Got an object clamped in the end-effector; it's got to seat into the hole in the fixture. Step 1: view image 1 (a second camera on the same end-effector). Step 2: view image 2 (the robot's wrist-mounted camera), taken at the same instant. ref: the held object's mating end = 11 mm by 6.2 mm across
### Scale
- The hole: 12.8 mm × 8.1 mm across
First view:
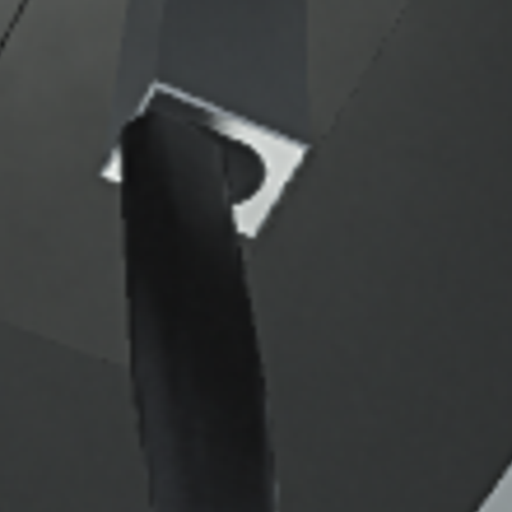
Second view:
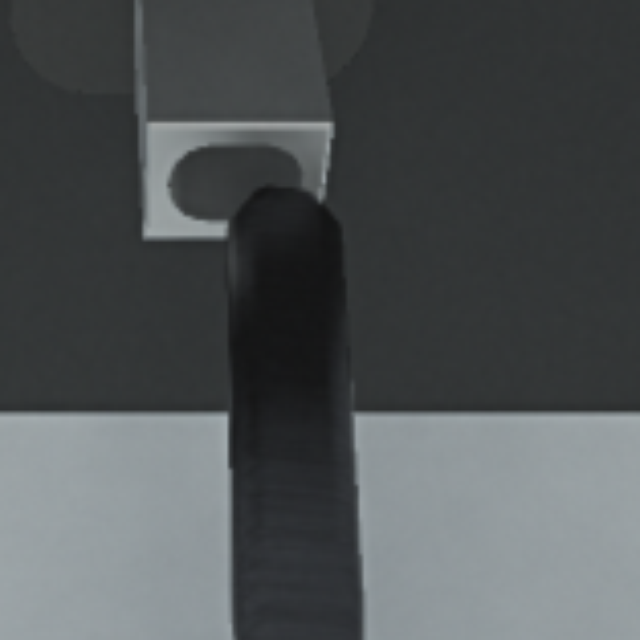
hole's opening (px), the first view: [205, 163]
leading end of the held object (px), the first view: [170, 135]
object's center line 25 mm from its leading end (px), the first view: [184, 258]
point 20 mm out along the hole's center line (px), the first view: [196, 286]
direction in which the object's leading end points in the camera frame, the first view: [-0.19, -0.31, 0.93]
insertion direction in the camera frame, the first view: [-0.08, -0.43, 0.90]
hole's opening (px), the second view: [235, 183]
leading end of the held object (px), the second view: [283, 203]
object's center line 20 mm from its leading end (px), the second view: [288, 361]
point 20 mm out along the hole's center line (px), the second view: [249, 314]
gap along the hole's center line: 0.5 mm
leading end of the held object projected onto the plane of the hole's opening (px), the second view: [283, 200]
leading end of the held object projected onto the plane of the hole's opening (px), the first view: [170, 132]
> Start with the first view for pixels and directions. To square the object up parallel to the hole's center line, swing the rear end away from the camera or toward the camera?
away
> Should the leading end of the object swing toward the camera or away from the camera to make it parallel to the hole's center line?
toward
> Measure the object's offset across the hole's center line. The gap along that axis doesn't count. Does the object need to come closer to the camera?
No.
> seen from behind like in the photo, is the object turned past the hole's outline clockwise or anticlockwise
clockwise
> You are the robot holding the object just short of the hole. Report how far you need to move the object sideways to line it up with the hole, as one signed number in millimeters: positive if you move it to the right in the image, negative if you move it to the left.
+3.7 mm
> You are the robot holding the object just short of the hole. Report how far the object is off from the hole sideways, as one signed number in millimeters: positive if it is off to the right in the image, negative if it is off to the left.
-3.7 mm
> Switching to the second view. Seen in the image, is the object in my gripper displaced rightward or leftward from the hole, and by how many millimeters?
Rightward, 4.3 mm
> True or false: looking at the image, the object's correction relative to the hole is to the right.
False
